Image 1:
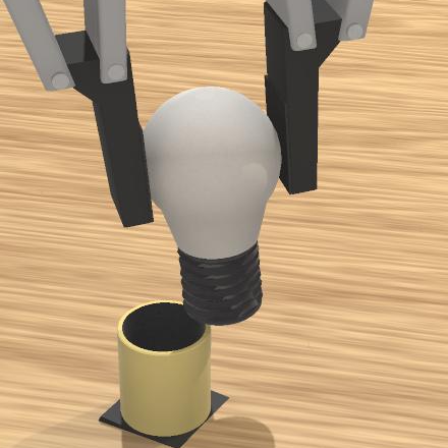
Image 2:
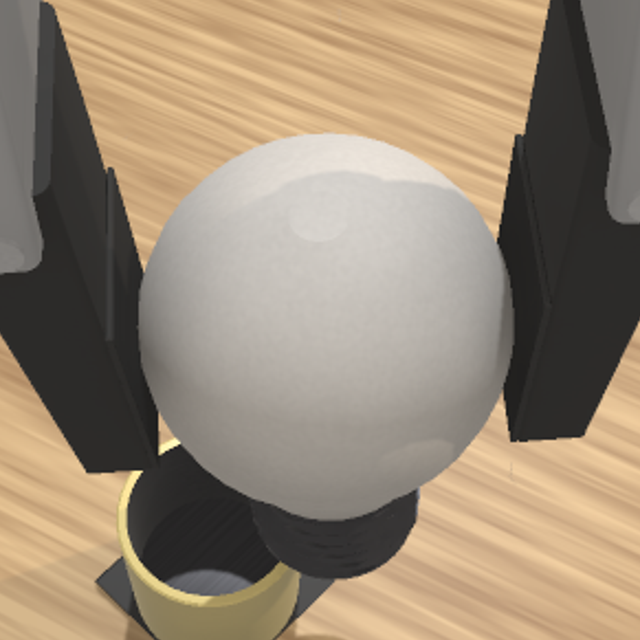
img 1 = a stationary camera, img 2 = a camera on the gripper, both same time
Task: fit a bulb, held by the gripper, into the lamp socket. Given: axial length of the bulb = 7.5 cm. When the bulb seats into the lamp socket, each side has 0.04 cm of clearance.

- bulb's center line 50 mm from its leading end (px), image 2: (325,341)
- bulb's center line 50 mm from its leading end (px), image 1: (211,168)
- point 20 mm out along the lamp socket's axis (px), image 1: (162,274)
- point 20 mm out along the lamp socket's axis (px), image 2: (206,464)
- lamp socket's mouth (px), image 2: (210,515)
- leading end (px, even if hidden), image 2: (334,504)
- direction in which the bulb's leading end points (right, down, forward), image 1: [0.03, 0.83, 0.55]
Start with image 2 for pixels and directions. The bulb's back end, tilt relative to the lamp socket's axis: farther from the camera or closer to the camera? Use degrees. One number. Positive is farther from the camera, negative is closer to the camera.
+1
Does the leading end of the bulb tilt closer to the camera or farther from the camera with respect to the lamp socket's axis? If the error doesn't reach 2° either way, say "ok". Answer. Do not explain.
ok
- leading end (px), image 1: (223,303)
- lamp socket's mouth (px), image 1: (164,326)
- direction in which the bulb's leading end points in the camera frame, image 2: [0.06, 0.42, 0.90]
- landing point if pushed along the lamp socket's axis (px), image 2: (332,519)
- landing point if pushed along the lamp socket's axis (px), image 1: (223,320)
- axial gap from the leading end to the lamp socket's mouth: 0.0066 m
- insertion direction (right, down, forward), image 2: [-0.02, 0.41, 0.91]
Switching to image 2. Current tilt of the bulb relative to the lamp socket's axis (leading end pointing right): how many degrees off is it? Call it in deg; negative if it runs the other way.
+5
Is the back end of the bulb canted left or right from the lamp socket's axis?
left
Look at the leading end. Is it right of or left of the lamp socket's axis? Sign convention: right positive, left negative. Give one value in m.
+0.0192
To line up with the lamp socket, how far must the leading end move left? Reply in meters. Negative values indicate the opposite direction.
+0.0192
